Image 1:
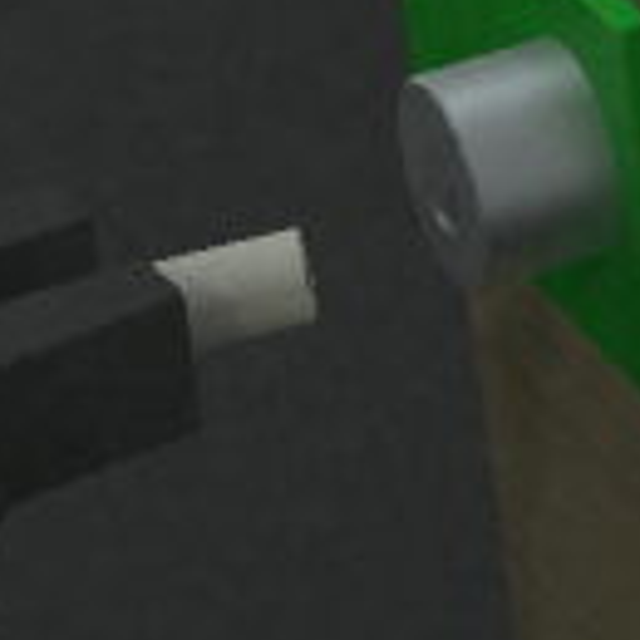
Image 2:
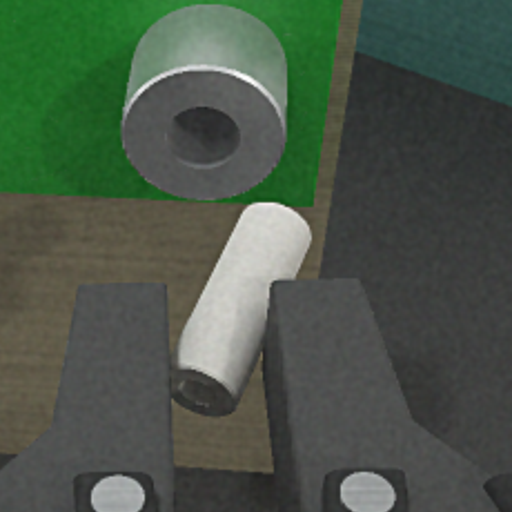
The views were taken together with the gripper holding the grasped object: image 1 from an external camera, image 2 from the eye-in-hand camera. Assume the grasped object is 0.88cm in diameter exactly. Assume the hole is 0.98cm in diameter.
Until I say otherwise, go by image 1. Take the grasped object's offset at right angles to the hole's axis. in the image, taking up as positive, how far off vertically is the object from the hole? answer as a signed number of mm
-4.4 mm
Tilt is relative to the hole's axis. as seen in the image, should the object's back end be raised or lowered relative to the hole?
it should be lowered.
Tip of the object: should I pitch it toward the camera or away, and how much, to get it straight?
Away, 18.2°
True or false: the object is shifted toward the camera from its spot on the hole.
True
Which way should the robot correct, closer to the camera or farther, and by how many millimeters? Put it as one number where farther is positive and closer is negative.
+8.6 mm
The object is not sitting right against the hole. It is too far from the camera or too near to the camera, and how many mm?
Too near to the camera, by 8.6 mm.
